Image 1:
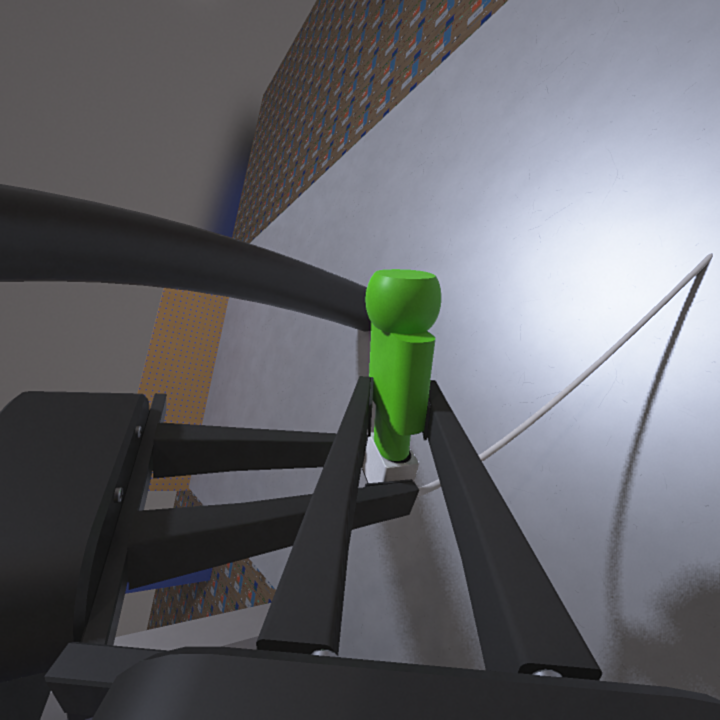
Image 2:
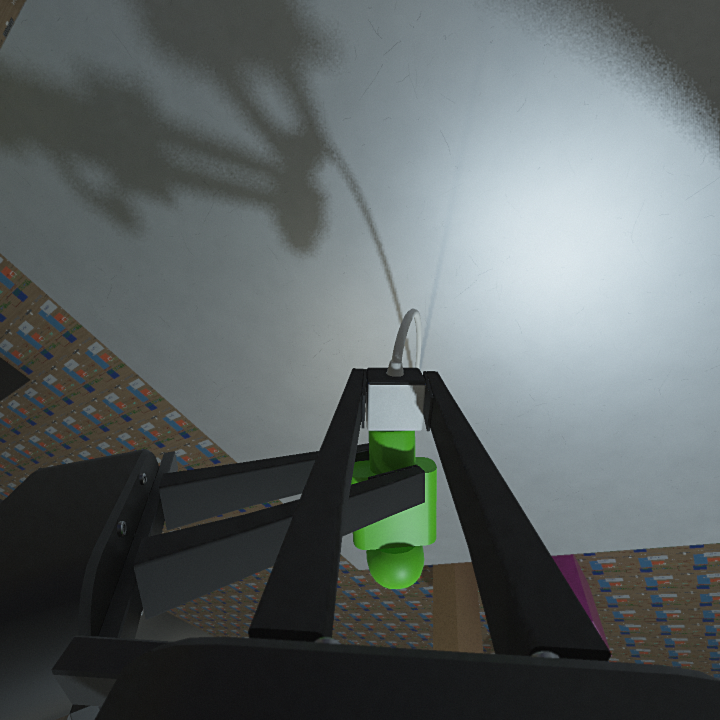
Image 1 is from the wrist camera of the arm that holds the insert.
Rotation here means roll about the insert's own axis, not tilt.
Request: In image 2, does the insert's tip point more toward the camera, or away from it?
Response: toward

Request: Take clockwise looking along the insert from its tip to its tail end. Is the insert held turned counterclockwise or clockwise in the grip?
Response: clockwise

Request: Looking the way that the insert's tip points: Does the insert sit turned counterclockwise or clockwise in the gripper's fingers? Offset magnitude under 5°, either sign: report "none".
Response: counterclockwise

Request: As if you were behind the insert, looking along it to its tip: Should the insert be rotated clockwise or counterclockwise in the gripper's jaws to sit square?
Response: clockwise
